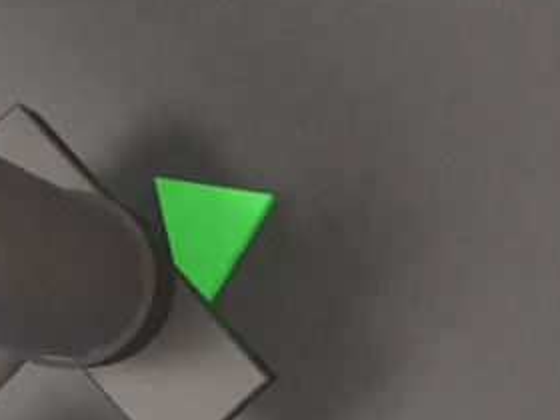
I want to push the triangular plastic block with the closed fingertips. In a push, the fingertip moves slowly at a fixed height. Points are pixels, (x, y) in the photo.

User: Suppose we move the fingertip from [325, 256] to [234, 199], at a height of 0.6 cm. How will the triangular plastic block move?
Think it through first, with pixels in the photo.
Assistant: In the photo, it goes mostly left.
The center of mass is at [207, 234].
The push's line passes above the center of mass.
Pushing left, above the center of mass, turns it counterclockwise.
Answer: It slides, and turns counterclockwise by about 35° (seen from above).
